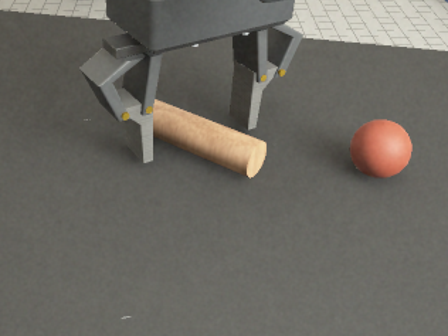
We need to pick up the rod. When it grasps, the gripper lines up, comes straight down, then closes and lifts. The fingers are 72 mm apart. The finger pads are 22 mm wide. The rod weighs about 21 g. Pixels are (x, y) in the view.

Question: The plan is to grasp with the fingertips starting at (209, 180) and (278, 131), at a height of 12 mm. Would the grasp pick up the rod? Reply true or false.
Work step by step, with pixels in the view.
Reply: Way in: clear.
The fingers overlap it by 12 mm from their tips.
Width at the pads: 24 mm
Once gripped, the pads press on it about 5° from head-on.
Weight: about 21 g
Center of mass: (199, 136), 34 mm horizontally from the middle of where it's gripped
The pads can hold that.
Answer: true
